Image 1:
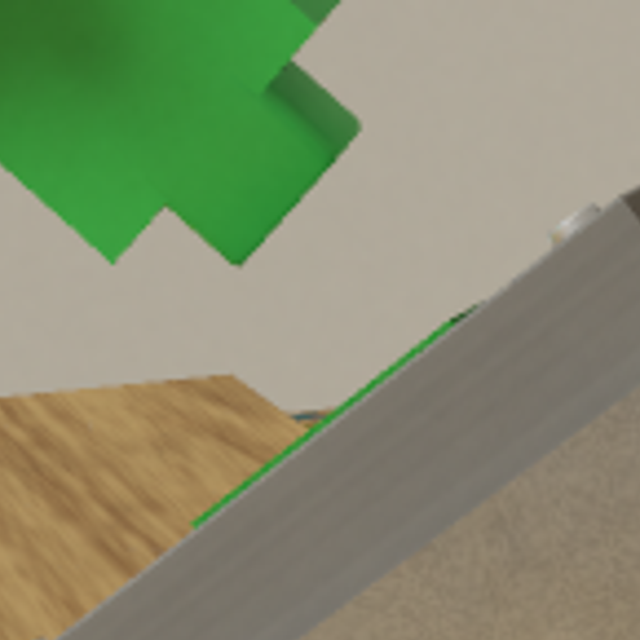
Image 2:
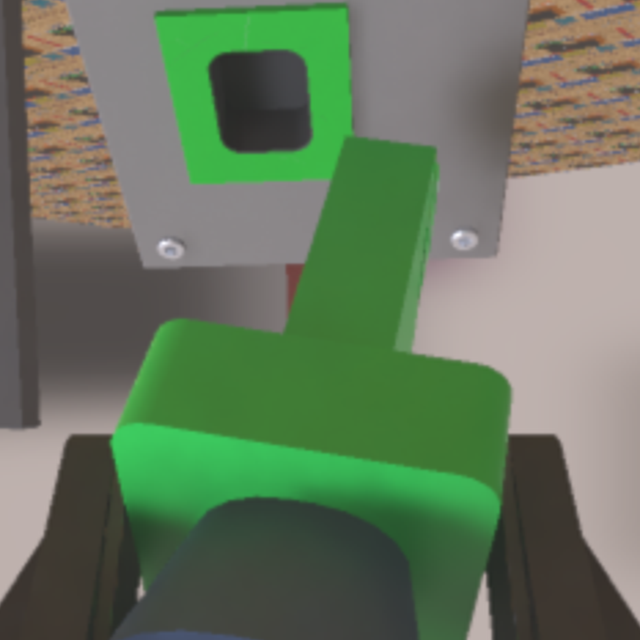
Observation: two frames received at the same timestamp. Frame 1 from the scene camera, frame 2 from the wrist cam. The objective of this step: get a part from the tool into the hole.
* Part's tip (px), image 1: x=301, y=198
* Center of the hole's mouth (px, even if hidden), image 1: x=362, y=398
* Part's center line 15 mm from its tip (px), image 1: x=173, y=83
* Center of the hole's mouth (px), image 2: x=262, y=104
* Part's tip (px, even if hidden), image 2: x=394, y=198
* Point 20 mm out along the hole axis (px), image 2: x=255, y=215
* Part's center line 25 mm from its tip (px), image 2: x=358, y=341
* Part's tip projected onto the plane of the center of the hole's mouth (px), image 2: x=390, y=98
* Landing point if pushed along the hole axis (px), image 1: x=423, y=364

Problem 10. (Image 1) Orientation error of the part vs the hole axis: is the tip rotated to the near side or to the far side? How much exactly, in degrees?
7° to the far side

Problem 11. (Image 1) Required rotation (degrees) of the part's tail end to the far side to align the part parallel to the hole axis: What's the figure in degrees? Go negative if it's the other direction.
+7

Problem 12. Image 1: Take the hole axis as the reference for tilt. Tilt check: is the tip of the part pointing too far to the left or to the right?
right

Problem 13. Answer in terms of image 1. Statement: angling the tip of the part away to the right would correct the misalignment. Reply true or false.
false

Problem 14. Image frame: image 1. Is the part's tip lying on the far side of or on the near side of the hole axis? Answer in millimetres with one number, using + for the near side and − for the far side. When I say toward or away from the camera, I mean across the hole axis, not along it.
-15.9

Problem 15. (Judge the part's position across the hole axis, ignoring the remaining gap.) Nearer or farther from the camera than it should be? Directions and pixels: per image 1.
farther

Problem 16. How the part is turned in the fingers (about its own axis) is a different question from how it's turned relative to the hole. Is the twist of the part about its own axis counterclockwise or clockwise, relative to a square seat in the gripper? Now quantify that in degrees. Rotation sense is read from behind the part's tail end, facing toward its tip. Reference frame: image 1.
1° clockwise
